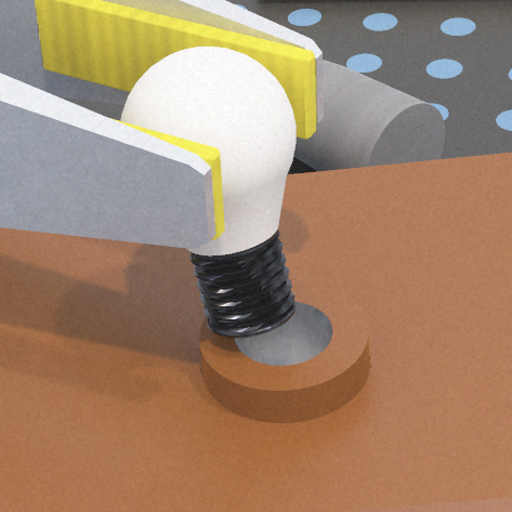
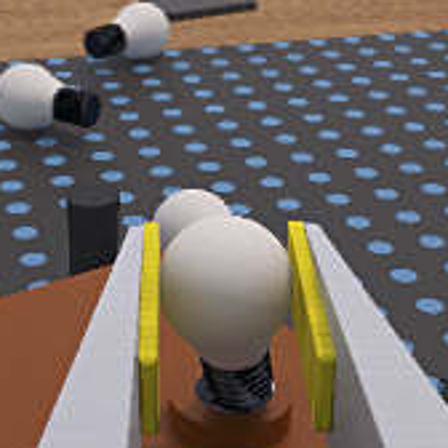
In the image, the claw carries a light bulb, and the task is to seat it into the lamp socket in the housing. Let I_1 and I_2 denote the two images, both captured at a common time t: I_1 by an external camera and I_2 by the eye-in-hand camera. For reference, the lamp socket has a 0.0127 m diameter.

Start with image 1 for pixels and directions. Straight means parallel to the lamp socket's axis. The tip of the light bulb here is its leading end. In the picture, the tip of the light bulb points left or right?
right

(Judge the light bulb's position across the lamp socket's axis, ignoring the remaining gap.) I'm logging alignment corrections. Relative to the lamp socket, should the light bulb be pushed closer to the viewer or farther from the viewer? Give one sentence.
It should be pushed closer to the viewer.

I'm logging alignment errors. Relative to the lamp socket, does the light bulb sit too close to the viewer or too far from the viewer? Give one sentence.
It sits too far from the viewer.

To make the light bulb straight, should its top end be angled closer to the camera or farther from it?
It should be angled closer to the camera.

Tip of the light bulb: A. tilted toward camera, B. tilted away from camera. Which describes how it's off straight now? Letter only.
A

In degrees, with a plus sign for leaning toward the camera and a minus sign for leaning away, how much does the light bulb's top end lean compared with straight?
-14°

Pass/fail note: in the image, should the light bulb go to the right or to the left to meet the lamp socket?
To the right
